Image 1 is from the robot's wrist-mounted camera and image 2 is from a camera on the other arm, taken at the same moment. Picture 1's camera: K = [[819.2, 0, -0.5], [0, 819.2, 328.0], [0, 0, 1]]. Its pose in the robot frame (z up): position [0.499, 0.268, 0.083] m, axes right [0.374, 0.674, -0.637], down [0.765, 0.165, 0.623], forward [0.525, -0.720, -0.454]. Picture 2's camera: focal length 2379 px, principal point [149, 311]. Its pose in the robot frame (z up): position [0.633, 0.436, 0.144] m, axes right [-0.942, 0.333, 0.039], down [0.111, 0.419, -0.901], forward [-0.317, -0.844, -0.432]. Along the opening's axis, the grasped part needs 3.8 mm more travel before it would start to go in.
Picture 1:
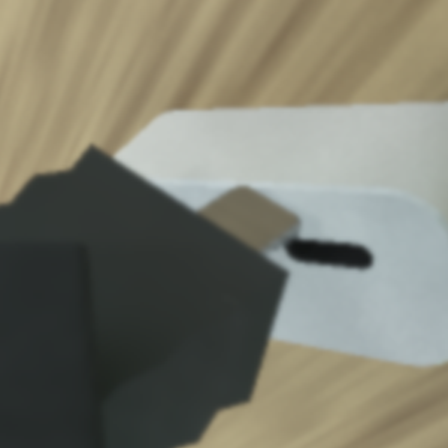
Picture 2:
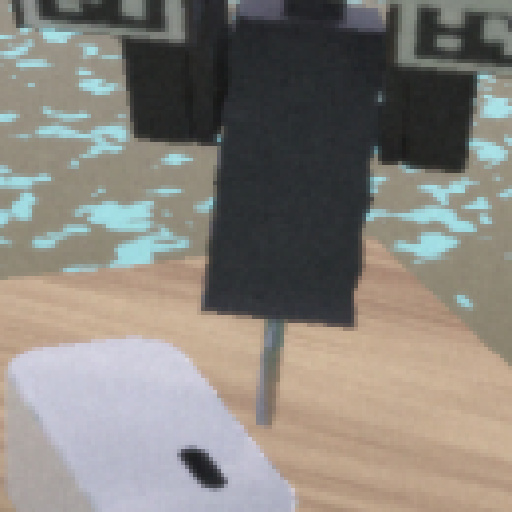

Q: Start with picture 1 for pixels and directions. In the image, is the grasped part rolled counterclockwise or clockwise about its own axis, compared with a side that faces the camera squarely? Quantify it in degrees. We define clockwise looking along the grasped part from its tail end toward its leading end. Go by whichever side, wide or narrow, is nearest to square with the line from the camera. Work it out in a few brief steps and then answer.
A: Across its leading end, its midline runs from [240, 189] to [301, 226]
Square to the camera, that would run from [248, 176] to [291, 238]
So it's rolled about 32° counterclockwise
Answer: Counterclockwise, 32°
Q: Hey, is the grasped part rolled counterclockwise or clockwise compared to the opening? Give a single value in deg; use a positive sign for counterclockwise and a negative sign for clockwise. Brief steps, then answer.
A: Across its leading end, its midline runs from [240, 189] to [301, 226]
Matched to the opening, that would run from [240, 202] to [302, 212]
So it's rolled about 23° clockwise
Answer: -23
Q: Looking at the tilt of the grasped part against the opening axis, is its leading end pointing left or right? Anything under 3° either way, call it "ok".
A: Right
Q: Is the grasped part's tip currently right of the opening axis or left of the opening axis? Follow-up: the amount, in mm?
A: Left, 7.1 mm
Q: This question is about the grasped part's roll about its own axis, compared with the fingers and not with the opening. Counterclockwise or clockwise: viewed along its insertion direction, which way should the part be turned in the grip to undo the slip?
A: It should be turned clockwise in the grip.
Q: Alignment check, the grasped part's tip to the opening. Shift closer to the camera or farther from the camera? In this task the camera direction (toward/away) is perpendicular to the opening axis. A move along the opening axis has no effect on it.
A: Farther
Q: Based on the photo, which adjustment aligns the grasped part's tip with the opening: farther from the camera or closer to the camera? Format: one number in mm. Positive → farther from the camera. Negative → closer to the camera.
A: 4.2
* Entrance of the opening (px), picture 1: [327, 253]
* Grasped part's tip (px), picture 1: [270, 207]
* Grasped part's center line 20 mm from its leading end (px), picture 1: [118, 307]
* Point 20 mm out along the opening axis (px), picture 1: [225, 383]
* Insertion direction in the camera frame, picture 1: [0.64, -0.62, 0.45]
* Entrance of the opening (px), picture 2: [202, 468]
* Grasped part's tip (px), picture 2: [263, 416]
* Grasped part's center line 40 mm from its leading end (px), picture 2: [306, 50]
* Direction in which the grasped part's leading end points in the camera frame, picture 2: [-0.10, 0.96, 0.24]
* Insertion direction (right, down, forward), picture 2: [-0.04, 0.90, 0.43]
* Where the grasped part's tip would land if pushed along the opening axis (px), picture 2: [261, 447]
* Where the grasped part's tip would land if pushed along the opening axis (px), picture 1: [288, 185]
